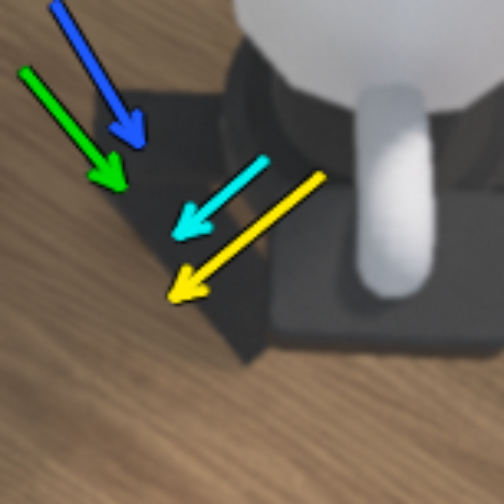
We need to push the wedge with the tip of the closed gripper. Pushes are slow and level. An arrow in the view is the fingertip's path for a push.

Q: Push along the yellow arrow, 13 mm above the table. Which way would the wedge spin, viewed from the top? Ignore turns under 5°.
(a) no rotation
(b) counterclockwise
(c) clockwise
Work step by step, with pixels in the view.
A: The push goes from (320, 176) to (174, 296).
In the view, it goes mostly left.
The center of mass is at (177, 216).
The push's line passes below the center of mass.
Pushing left, below the center of mass, turns it clockwise.
Answer: c
